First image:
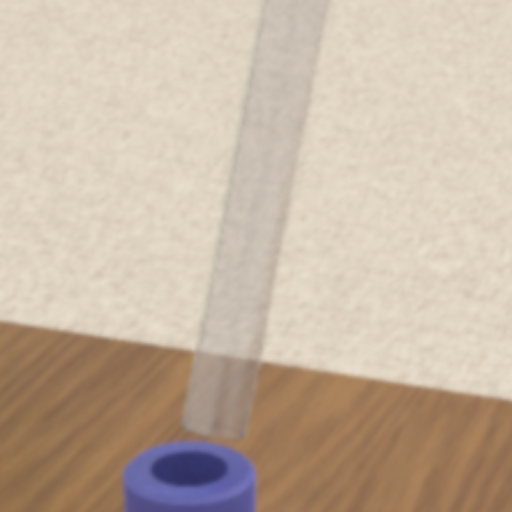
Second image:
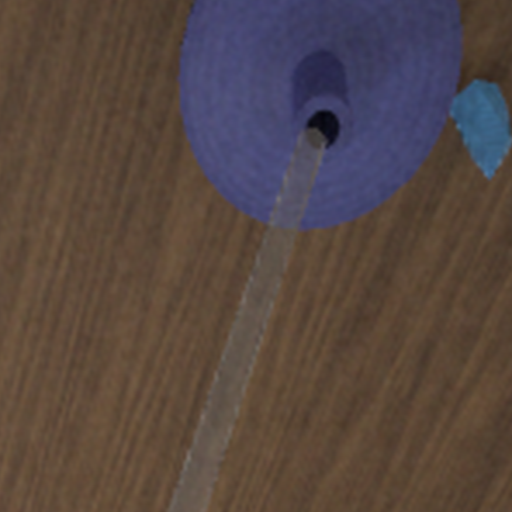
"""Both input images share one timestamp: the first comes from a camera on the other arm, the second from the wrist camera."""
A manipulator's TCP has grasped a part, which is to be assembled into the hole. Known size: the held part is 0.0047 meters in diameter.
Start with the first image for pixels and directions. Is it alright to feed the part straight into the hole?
No. Swing the part's tail end 12° left and 14° towards the camera, pivoting on its tip. Shift the part 2 mm left and 1 mm towards the camera. Then slide it straight in.
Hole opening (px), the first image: [189, 468]
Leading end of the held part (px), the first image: [213, 430]
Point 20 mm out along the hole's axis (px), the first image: [183, 203]
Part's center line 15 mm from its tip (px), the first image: [253, 224]
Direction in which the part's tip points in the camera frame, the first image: [-0.20, 0.96, 0.20]
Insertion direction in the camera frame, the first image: [-0.02, 0.89, 0.45]
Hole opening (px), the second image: [322, 129]
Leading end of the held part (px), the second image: [311, 142]
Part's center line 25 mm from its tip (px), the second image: [280, 234]
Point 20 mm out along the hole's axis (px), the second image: [325, 165]
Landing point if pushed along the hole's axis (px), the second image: [311, 138]
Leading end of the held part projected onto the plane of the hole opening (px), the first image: [214, 461]
